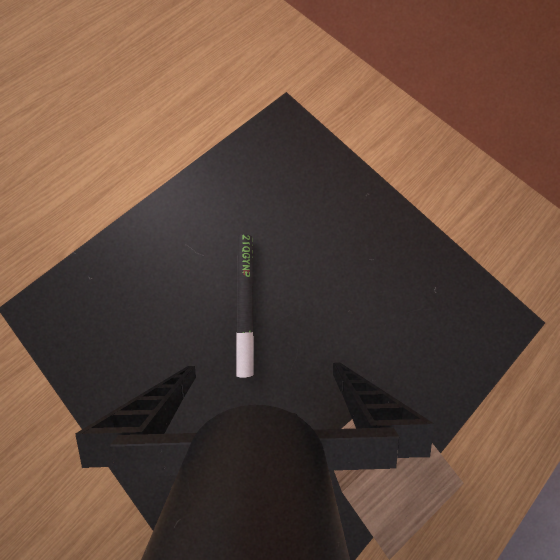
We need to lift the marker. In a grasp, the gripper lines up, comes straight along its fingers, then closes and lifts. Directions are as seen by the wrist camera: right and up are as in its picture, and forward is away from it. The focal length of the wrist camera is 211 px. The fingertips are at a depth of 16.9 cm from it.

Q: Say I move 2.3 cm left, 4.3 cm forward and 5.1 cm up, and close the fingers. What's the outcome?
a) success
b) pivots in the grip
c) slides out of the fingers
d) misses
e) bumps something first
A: a

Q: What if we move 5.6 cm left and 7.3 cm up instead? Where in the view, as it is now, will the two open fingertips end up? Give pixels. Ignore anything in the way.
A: [125, 280] and [263, 278]

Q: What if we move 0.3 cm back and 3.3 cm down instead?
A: [193, 416] and [334, 412]
